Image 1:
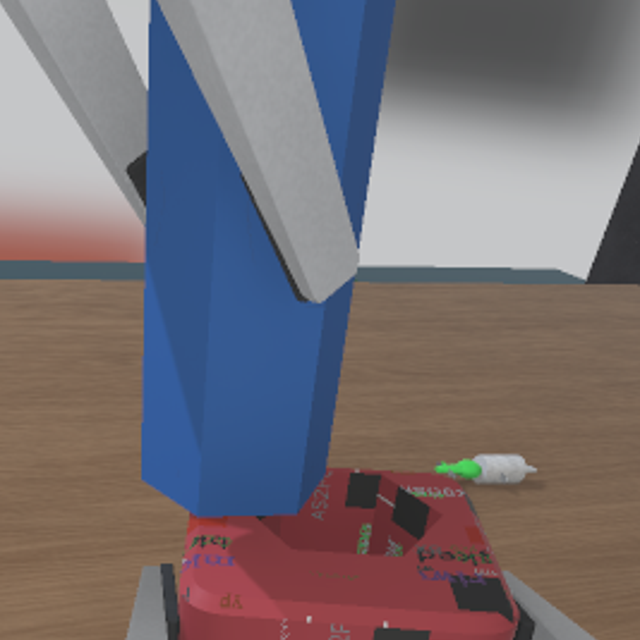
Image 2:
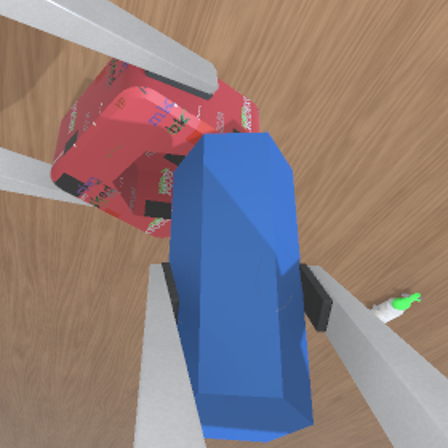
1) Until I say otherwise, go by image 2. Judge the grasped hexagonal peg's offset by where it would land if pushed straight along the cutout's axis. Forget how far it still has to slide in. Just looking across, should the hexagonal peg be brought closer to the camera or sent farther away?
farther away

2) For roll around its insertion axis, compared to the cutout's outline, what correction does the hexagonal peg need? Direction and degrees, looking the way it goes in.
Clockwise 10.7°

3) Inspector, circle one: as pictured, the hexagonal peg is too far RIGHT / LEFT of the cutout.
Right
